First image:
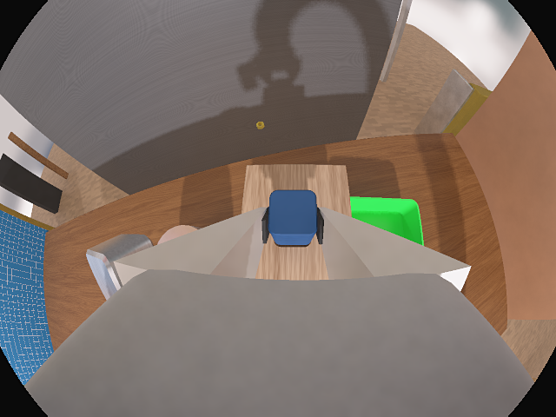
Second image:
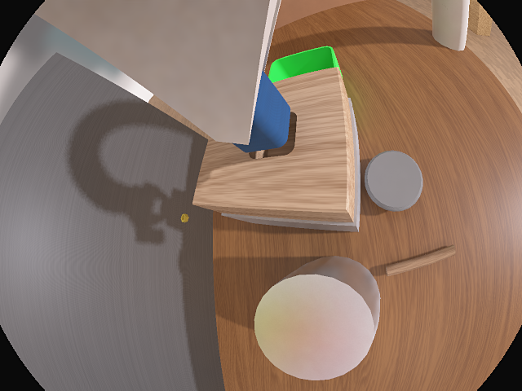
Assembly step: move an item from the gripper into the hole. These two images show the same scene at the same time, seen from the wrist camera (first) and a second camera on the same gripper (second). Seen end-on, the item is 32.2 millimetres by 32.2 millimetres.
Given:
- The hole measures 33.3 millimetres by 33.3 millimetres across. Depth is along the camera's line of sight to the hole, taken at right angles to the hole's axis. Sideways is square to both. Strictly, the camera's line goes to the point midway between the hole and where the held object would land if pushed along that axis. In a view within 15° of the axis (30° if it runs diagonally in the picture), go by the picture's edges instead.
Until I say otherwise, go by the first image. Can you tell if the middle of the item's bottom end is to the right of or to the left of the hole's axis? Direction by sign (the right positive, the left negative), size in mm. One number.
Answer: 0.1
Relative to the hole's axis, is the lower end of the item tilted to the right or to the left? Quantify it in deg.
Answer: 0 deg
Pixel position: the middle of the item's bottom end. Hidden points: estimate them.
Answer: [292, 226]
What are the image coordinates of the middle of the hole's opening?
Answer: [292, 228]
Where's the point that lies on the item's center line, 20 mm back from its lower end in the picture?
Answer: [292, 220]
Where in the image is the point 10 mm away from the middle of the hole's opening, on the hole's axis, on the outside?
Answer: [292, 226]
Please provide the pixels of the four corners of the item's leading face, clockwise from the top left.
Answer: [275, 209], [310, 210], [310, 244], [274, 243]
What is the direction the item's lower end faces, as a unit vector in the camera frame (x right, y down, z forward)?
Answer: [0.07, 0.33, 0.94]
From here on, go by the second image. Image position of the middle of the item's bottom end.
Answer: [266, 128]
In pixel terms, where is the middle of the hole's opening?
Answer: [272, 134]
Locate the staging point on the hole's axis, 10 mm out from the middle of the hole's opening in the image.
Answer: [264, 126]
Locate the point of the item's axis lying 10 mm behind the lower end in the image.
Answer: [257, 119]
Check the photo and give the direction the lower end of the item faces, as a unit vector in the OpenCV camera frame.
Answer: [0.53, 0.26, 0.81]
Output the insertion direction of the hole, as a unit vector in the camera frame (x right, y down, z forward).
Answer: [0.53, 0.26, 0.81]
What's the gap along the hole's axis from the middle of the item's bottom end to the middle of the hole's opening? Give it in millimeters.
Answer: 7.2 mm
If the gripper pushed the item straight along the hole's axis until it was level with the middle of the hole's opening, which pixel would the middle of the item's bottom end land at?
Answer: [272, 134]
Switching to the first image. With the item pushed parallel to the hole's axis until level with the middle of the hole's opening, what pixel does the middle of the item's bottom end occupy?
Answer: [292, 228]
